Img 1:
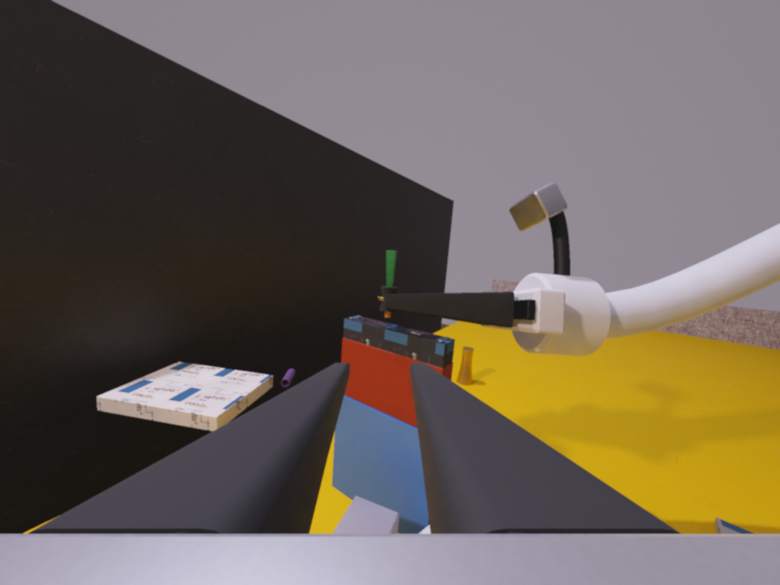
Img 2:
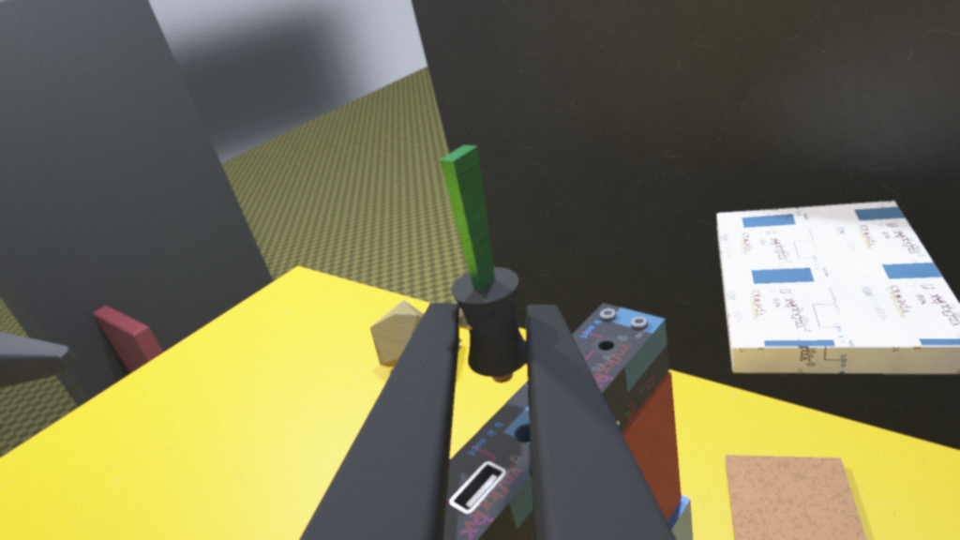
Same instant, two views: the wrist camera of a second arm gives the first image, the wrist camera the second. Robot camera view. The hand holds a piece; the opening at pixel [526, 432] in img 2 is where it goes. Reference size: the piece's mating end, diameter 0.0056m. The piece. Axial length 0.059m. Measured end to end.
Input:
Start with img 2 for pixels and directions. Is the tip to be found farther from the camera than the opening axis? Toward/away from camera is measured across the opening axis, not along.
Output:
yes
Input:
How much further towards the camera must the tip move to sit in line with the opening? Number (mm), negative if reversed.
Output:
10
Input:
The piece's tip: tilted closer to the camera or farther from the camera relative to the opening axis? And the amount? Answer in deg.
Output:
0°
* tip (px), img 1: [387, 317]
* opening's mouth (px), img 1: [397, 328]
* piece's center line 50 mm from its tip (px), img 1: [390, 261]
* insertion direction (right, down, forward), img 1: [-0.07, 0.99, 0.14]
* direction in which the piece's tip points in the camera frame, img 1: [-0.06, 0.99, 0.11]
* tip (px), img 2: [502, 376]
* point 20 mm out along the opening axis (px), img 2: [511, 370]
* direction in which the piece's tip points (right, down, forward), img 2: [0.17, 0.86, 0.49]
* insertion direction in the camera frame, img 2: [0.21, 0.85, 0.49]
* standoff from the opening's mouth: 11 mm
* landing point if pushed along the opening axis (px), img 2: [510, 407]
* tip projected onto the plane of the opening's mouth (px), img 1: [386, 328]
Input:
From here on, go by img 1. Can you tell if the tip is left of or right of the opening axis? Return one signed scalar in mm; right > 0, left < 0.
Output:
-9
